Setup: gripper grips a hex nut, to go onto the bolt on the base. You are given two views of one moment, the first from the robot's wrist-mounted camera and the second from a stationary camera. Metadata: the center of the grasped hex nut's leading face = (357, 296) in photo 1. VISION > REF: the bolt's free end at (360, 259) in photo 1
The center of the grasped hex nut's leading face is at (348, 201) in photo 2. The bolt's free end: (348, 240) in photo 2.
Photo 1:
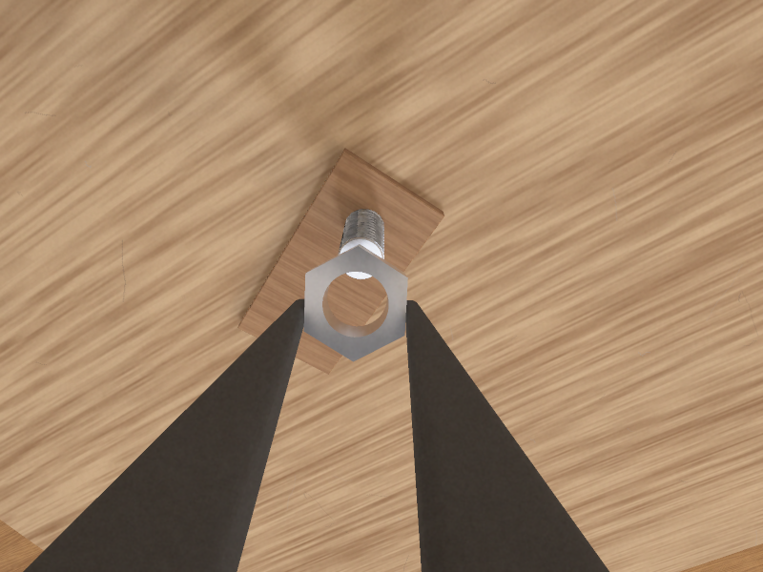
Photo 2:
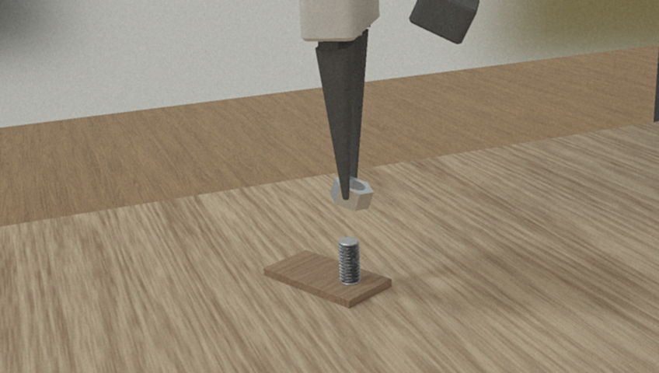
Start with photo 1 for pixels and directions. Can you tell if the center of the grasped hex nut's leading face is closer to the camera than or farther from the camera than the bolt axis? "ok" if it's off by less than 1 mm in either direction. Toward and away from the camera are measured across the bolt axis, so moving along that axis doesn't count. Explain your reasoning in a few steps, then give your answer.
Photo 1: leading end at (357, 296), bolt at (360, 259)
Photo 2: leading end at (348, 201), bolt at (348, 240)
Let g be the gap along the axis, d the offset away from photo 1's camera, and s the offset to the right in photo 1
s ≈ 0.3 mm
In photo 1 it looks 10.5 mm out along the axis: 0.4 g + 0.92 d = 10.5
In photo 2 it looks 27.7 mm out along the axis: 0.93 g + 0.12 d - 0.36 s = 27.7
Solving: g = 30.1 mm, d = -1.7 mm
Answer: closer
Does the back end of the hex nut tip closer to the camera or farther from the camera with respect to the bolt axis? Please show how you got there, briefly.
If it were straight, the hex nut would be seen about 28° from end-on
It's seen about 9° from end-on
Its back end leans 28 - 9 = 19° closer to the camera, so its leading end points farther from the camera
Answer: closer
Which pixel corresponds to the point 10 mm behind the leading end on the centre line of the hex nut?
(356, 302)
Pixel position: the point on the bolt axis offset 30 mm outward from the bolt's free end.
(355, 301)
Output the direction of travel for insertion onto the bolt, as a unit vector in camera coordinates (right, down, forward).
[0.00, -0.44, 0.90]
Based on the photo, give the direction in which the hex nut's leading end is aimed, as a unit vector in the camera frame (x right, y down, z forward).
[-0.03, -0.12, 0.99]
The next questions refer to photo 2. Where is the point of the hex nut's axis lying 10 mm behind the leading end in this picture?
(352, 189)
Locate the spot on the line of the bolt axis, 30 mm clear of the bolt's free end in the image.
(346, 201)
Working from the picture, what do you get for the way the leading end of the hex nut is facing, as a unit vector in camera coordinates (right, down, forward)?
[-0.27, 0.88, 0.39]
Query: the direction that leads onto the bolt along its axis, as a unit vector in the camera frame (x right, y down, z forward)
[0.05, 0.95, 0.32]
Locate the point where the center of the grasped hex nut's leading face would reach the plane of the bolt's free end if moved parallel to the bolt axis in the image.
(350, 240)
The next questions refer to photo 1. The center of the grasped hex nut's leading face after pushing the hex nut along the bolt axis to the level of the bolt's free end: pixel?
(362, 255)
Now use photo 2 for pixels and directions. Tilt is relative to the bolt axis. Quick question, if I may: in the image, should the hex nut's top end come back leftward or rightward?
It should come back 19° leftward.
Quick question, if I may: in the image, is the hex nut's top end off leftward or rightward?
It is off 19° rightward.
